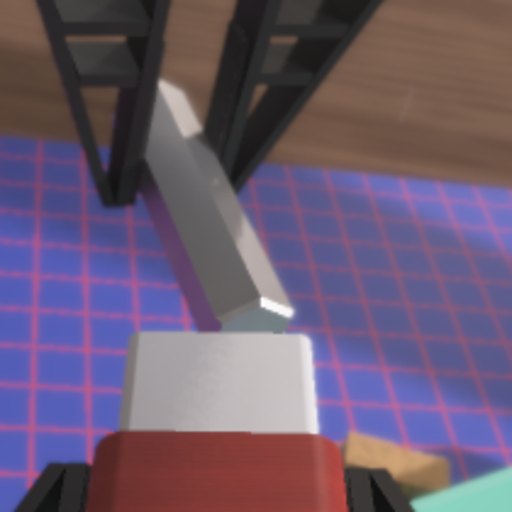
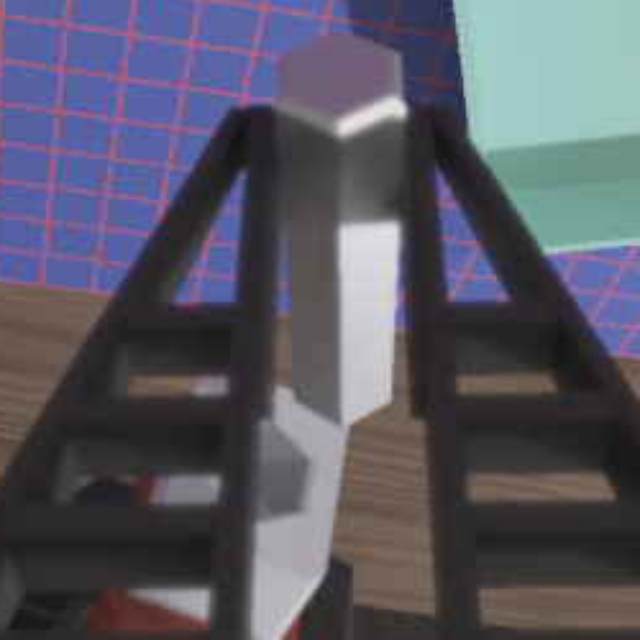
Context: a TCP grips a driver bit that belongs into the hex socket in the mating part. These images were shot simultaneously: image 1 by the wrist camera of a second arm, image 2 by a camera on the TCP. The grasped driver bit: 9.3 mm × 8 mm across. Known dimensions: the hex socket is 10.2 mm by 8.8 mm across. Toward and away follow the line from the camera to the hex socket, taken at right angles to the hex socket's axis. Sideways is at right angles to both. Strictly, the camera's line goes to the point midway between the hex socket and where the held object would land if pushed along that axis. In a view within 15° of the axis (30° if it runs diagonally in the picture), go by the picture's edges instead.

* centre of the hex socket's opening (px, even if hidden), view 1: [218, 405]
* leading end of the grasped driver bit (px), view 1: [251, 335]
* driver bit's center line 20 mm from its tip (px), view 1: [189, 200]
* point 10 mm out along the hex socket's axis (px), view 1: [219, 329]
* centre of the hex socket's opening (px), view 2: [260, 464]
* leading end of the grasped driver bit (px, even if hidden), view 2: [342, 378]
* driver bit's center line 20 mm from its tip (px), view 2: [340, 237]
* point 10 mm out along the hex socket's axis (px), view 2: [296, 401]
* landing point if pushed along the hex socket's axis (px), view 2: [297, 452]
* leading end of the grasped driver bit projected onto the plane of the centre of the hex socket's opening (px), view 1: [253, 424]

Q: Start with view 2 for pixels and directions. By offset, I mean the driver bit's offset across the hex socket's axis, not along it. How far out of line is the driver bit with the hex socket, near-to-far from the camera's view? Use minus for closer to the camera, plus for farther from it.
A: +3.1 mm

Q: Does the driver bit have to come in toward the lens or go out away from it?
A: in

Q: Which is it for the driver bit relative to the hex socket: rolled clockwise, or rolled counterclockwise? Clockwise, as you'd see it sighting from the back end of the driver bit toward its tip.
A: counterclockwise

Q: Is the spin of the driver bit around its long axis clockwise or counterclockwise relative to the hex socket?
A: counterclockwise

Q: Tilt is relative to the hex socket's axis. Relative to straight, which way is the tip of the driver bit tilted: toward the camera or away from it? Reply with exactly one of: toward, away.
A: away

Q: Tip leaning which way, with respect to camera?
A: Away from the camera.

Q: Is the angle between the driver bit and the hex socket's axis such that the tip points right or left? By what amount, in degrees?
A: 16° right

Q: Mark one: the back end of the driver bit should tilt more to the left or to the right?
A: right
